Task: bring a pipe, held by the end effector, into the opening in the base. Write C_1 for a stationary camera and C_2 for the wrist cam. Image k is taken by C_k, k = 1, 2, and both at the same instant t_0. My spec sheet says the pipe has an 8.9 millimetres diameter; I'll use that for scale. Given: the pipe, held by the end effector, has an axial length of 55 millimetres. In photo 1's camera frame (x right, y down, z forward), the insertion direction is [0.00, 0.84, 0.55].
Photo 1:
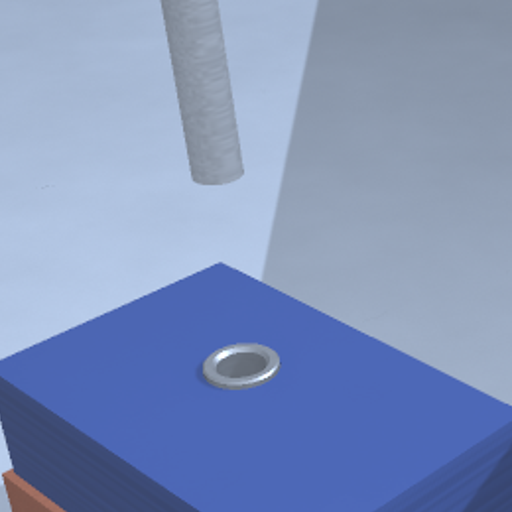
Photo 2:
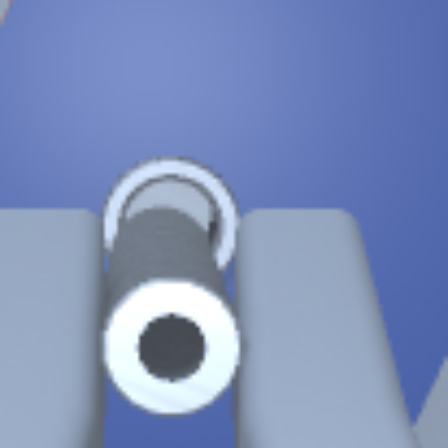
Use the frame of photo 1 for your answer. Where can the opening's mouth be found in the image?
(240, 362)
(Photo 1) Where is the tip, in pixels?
(217, 174)
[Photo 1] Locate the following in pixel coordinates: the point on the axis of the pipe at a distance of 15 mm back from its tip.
(204, 91)
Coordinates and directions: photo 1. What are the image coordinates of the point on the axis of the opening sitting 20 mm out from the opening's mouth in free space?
(227, 267)
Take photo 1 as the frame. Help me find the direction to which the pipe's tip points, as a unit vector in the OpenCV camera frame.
[0.03, 0.84, 0.55]
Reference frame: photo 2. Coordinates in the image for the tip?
(161, 258)
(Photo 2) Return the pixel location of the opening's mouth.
(170, 227)
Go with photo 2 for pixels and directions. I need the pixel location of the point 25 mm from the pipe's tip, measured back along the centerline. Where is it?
(165, 292)
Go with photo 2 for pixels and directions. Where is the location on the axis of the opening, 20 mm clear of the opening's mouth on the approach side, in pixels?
(172, 242)
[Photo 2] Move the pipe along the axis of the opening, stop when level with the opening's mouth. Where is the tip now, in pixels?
(159, 228)
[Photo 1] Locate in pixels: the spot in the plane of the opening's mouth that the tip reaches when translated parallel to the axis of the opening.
(243, 358)
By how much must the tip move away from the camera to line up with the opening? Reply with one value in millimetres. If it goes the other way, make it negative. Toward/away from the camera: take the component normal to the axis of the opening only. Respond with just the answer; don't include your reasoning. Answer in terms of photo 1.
-1
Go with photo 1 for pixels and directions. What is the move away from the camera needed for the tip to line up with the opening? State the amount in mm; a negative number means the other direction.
-1
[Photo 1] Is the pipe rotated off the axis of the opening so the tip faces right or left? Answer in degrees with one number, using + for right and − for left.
1.3
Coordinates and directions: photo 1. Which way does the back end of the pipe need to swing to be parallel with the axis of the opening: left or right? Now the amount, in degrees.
1.3° right
